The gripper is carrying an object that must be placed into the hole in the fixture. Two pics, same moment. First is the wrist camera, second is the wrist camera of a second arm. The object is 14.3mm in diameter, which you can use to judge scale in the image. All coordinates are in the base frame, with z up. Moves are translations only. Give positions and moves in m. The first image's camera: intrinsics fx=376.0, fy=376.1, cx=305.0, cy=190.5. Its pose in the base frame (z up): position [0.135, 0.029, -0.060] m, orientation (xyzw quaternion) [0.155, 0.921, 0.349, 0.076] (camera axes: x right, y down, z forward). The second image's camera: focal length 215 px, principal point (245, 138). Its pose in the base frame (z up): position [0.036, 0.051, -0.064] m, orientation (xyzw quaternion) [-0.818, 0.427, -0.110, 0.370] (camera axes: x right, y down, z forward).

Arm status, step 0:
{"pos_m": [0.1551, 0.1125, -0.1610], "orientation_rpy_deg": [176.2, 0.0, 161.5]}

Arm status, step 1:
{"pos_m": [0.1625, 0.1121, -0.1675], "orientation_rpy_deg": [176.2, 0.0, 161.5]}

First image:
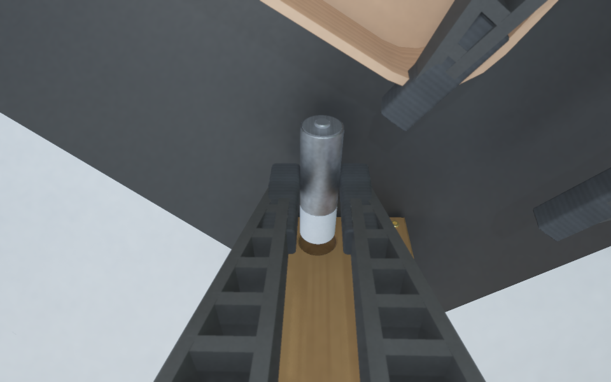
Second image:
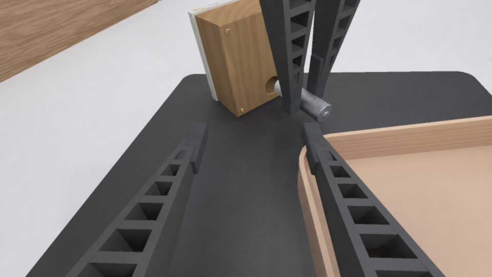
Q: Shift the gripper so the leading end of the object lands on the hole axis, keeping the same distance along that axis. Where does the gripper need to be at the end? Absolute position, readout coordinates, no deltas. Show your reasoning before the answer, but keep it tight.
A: Now at [0.1625, 0.1121, -0.1675]
Move by [0.0000, 0.0000, -0.0047]
x: 0.1625 + 0.0000 = 0.1625
y: 0.1121 + 0.0000 = 0.1121
z: -0.1675 - 0.0047 = -0.1722
Answer: [0.1625, 0.1121, -0.1722]

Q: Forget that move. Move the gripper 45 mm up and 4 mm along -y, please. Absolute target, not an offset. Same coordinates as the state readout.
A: [0.1625, 0.1081, -0.1225]

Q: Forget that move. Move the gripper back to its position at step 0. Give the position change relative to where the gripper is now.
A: [-0.0074, 0.0004, 0.0065]
